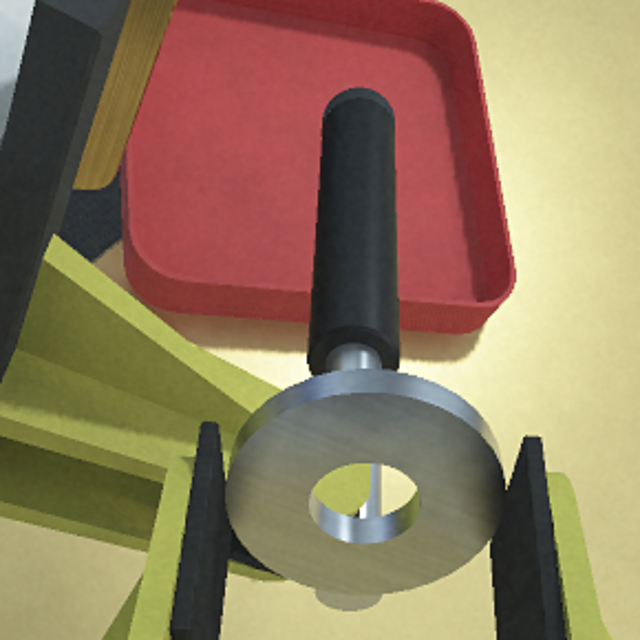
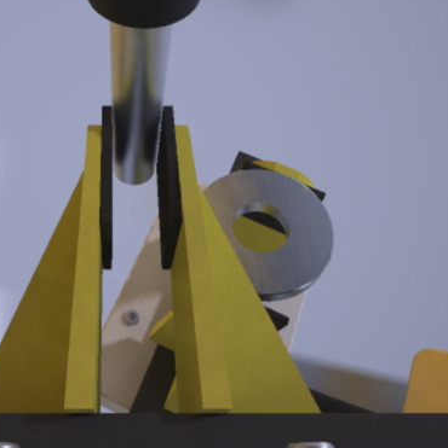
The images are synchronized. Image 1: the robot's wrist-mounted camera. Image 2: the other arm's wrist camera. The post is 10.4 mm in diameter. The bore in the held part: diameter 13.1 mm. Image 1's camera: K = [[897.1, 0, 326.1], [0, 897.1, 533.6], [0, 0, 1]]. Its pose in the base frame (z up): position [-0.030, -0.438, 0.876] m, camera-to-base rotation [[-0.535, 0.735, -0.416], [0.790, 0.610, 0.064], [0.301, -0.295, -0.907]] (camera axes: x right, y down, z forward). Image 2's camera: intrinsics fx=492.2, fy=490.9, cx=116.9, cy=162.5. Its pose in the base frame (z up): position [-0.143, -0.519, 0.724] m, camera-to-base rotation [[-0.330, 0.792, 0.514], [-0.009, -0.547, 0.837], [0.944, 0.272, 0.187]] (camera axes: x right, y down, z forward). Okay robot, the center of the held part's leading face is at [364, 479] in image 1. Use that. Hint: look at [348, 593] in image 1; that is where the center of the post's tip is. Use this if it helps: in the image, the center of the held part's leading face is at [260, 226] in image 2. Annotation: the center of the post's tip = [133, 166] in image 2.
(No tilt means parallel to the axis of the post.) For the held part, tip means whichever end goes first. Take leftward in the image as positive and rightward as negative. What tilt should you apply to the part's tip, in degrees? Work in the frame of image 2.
-7°
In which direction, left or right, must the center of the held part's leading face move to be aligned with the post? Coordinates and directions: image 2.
Left
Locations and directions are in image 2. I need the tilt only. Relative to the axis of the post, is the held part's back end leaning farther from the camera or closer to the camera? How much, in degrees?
0°
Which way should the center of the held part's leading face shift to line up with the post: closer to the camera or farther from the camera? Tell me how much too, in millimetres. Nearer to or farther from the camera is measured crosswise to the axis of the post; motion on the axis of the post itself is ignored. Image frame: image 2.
Farther, 3.3 mm
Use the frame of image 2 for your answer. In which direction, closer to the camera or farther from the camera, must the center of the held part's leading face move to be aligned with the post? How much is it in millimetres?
Farther, 3.3 mm
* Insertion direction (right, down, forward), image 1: [0.03, -0.80, 0.60]
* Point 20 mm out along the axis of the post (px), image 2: [131, 204]
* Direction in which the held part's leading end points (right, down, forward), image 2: [-0.11, -0.56, -0.82]
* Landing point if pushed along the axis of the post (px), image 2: [266, 217]
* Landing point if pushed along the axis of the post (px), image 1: [364, 448]
